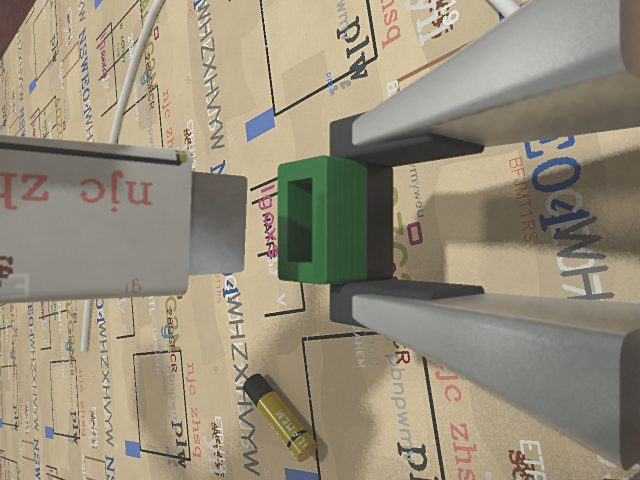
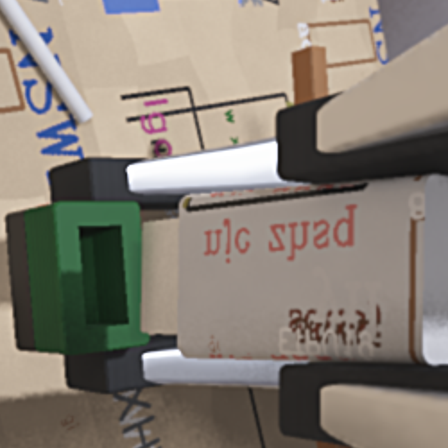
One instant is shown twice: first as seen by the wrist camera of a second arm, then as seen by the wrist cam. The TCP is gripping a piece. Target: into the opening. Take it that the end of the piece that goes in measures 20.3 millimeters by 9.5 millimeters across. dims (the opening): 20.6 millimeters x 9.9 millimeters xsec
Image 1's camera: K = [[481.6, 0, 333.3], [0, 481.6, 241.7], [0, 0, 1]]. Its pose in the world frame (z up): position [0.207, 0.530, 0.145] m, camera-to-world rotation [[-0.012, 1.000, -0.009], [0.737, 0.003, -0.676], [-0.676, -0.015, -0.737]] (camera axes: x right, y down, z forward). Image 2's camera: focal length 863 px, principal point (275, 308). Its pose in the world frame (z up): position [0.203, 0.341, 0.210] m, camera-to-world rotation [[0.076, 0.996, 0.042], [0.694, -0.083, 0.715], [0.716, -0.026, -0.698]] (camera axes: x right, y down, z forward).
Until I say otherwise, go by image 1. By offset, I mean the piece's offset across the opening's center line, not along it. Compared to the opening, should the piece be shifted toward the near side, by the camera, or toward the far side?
Toward the far side, 1.6 mm.

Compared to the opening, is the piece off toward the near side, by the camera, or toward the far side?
Toward the near side, 1.6 mm.

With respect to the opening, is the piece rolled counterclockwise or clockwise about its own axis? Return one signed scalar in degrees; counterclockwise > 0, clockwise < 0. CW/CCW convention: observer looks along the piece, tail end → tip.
-5

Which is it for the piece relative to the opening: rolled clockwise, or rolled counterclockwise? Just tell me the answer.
Clockwise

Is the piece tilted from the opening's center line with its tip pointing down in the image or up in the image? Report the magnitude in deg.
1° up

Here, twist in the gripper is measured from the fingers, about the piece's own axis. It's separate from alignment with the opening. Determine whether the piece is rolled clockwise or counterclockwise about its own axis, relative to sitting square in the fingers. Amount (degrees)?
1° clockwise
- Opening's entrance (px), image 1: (299, 221)
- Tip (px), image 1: (234, 223)
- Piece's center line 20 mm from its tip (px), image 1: (142, 221)
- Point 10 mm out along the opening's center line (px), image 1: (265, 219)
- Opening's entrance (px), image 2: (104, 276)
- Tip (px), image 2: (162, 278)
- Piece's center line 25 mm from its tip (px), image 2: (244, 275)
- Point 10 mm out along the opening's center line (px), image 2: (129, 274)
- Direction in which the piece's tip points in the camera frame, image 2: [-0.65, -0.01, 0.76]
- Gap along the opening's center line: 19.1 mm
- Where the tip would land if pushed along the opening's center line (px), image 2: (111, 281)
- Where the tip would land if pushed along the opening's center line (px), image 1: (303, 225)
